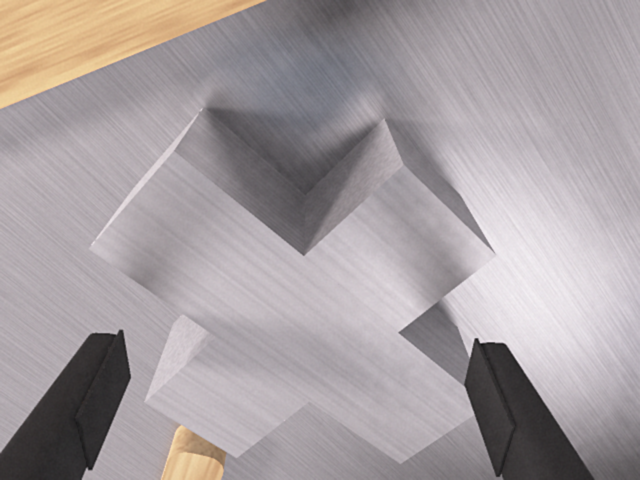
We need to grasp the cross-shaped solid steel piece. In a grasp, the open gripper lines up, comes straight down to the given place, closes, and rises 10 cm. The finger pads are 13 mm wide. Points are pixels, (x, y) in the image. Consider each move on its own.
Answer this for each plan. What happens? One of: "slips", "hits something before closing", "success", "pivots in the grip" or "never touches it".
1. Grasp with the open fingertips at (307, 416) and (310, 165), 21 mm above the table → success
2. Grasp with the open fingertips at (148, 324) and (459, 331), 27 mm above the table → success
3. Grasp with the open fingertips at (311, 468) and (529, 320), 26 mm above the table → pivots in the grip
